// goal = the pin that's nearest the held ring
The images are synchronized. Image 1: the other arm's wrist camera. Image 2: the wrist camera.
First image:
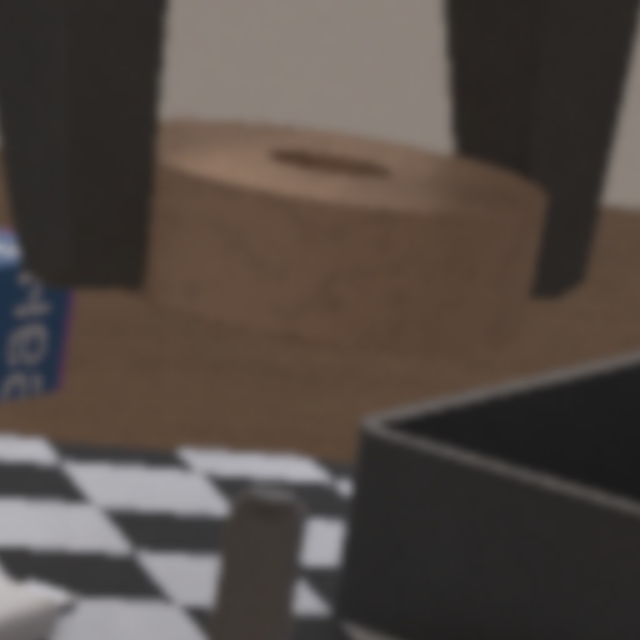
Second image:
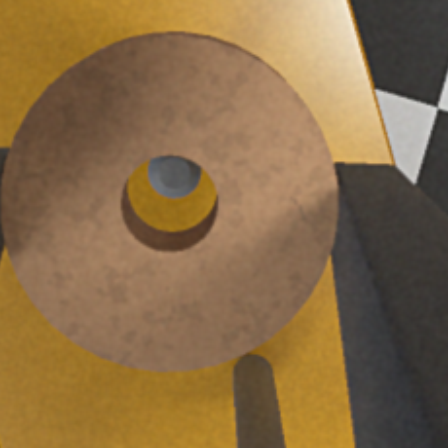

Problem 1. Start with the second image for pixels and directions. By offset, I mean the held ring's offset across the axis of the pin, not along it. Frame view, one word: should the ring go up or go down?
down
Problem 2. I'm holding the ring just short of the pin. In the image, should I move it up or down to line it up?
down
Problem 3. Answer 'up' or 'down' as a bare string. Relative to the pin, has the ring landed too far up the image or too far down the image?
up
